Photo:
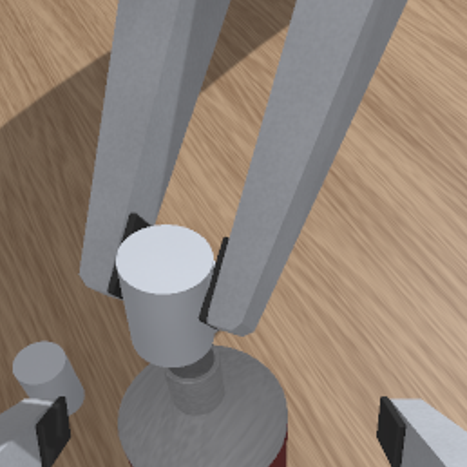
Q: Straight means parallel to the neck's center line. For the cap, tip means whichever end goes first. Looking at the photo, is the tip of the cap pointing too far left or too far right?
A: It's pointing too far left.
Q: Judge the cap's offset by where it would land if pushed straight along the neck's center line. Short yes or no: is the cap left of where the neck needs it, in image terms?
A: Yes
